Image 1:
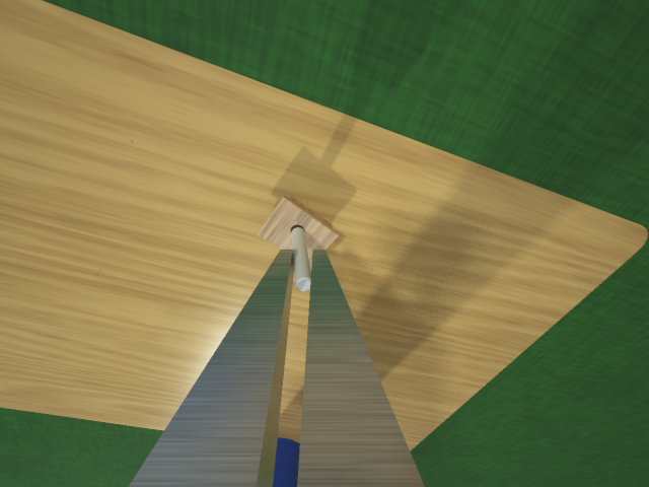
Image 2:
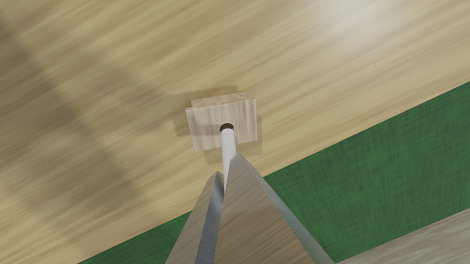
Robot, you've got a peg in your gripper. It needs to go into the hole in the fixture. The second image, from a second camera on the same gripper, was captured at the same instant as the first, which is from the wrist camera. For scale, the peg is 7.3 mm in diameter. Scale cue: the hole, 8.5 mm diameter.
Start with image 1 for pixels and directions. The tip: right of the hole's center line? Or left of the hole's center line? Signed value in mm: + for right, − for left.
0.3
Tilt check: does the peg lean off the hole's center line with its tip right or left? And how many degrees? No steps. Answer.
Left, 8.7°
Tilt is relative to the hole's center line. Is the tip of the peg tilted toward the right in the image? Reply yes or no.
no
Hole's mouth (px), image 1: (297,231)
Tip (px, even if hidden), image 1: (298,232)
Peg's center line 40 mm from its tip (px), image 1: (303,276)
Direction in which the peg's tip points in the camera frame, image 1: [-0.16, -0.50, 0.85]
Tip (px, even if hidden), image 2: (227,132)
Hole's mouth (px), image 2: (226,129)
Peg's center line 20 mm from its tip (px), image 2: (229,158)
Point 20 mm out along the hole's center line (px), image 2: (233,151)
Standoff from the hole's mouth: 2.3 mm
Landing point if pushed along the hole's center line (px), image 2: (226,130)
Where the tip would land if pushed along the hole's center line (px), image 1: (298,230)
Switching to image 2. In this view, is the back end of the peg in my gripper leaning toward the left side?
Yes
